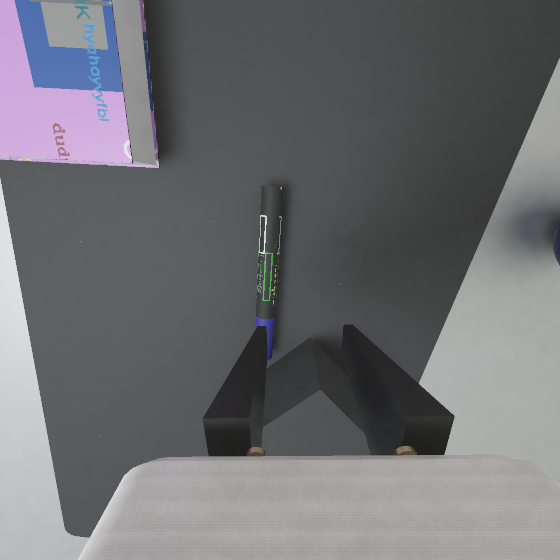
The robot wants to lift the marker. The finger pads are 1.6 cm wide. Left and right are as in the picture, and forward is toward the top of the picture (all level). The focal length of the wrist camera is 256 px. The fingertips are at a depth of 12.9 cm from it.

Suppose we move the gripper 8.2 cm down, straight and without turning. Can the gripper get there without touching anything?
No

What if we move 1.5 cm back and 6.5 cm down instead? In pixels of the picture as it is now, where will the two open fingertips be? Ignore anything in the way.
(272, 309) and (322, 309)

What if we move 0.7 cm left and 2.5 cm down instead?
(257, 316) and (321, 315)

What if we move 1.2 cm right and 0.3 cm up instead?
(291, 342) and (368, 340)

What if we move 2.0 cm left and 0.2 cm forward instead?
(226, 335) and (301, 334)
